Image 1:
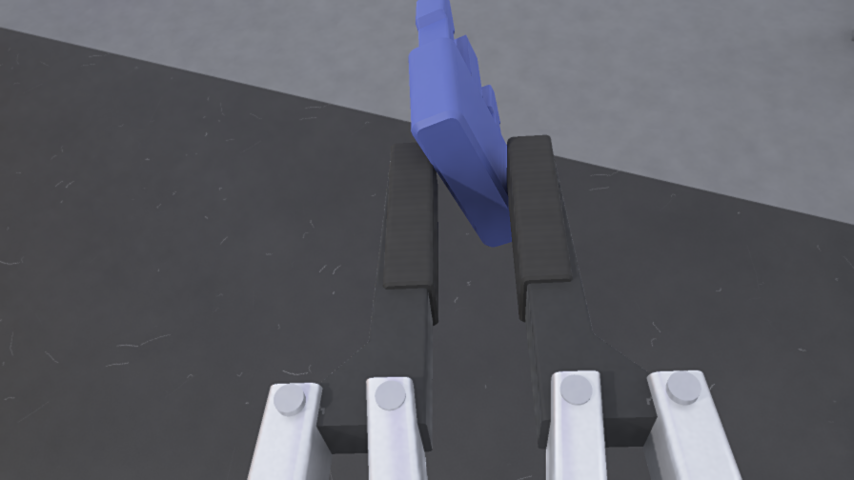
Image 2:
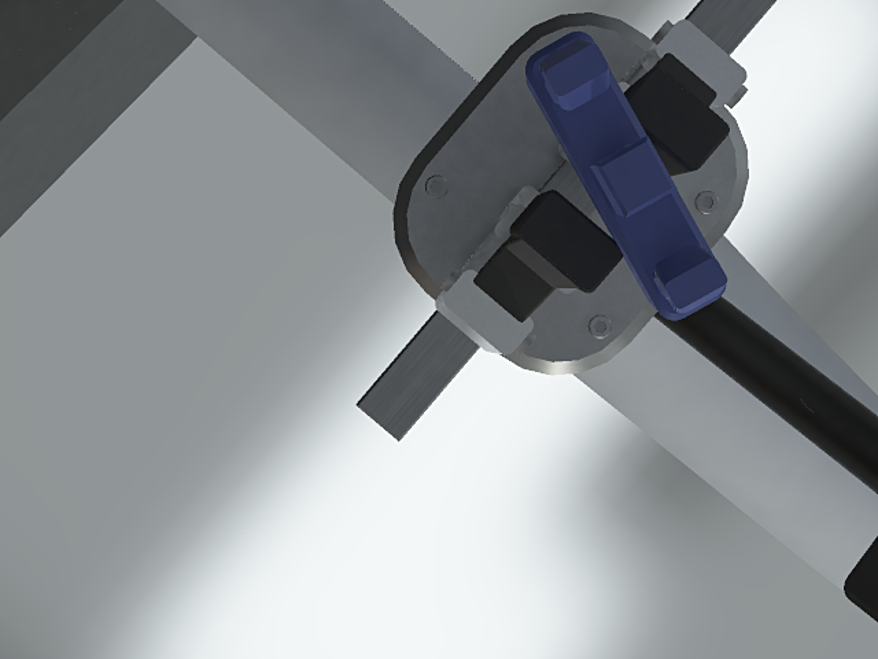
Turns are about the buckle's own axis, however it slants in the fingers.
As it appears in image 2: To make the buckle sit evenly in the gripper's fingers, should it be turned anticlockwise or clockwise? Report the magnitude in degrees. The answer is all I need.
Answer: anticlockwise, 20.0°
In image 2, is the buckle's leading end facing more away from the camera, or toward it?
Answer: toward
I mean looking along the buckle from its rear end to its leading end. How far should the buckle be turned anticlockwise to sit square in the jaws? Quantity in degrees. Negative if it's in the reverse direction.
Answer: -20.0
